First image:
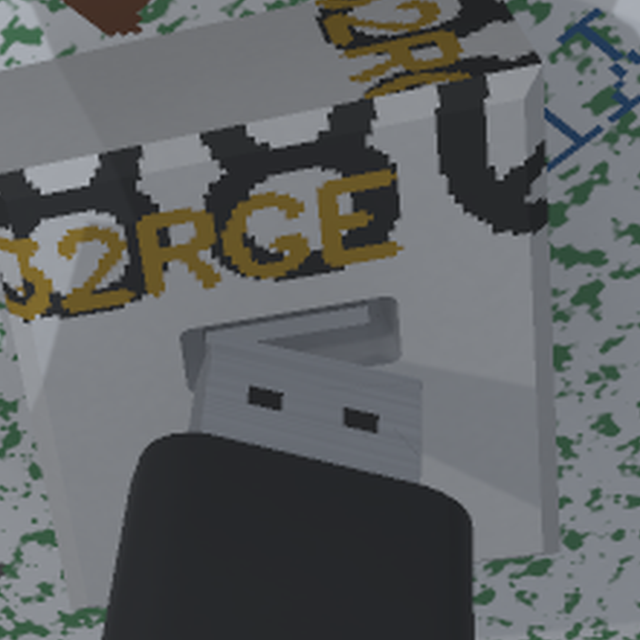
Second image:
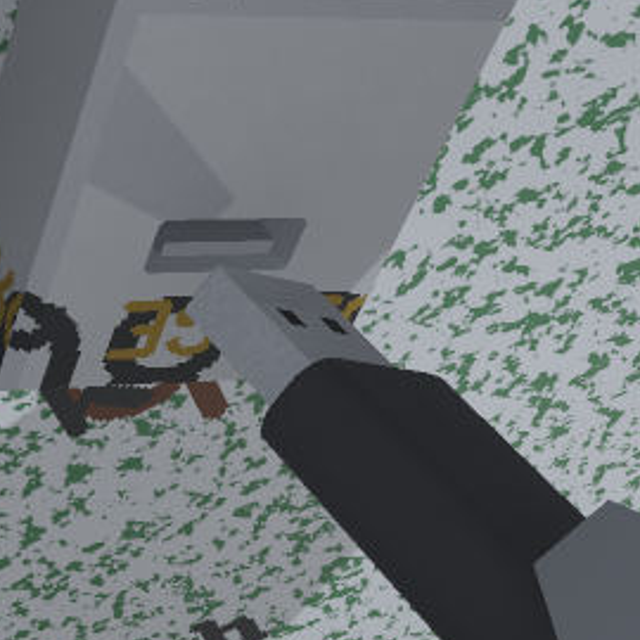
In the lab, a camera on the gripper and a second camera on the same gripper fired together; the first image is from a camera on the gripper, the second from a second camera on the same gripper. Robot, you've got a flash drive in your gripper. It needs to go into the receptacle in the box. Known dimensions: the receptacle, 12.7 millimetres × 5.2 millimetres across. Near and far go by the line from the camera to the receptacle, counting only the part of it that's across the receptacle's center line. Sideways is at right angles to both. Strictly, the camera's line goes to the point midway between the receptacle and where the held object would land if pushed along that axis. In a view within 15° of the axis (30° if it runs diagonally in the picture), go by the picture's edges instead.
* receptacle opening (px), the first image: [289, 346]
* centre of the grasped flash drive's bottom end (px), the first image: [305, 381]
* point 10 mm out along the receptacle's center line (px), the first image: [318, 438]
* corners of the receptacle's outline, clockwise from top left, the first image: [178, 330], [396, 294], [402, 361], [188, 394]
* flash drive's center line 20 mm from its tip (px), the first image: [286, 597]
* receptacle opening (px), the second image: [225, 245]
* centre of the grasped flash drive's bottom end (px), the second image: [248, 296]
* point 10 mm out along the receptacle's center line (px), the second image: [281, 330]
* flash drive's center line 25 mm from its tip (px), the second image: [478, 536]
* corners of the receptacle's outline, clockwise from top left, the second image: [161, 220], [309, 217], [285, 269], [141, 273]
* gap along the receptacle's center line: 5.2 mm
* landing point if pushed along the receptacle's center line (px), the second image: [220, 253]
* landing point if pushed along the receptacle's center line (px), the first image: [291, 335]
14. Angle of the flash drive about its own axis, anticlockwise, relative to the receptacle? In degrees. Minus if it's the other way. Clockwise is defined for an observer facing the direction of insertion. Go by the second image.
-21
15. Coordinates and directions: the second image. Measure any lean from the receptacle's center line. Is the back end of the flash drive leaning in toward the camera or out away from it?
away
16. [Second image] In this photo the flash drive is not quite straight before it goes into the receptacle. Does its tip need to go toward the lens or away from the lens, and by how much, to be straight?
Away from the lens, 8°
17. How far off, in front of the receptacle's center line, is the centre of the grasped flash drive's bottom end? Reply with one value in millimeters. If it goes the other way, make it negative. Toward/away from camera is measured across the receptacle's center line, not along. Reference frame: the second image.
-0.5
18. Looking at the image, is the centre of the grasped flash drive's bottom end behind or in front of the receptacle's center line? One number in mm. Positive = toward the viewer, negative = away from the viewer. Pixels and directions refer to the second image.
-0.5
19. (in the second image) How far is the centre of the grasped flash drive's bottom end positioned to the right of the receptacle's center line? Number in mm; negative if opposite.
-0.7
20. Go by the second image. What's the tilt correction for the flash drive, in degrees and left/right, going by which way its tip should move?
9° right
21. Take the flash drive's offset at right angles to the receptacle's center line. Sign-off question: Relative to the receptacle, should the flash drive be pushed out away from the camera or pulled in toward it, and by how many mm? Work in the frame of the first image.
Out away from the camera, 0.8 mm
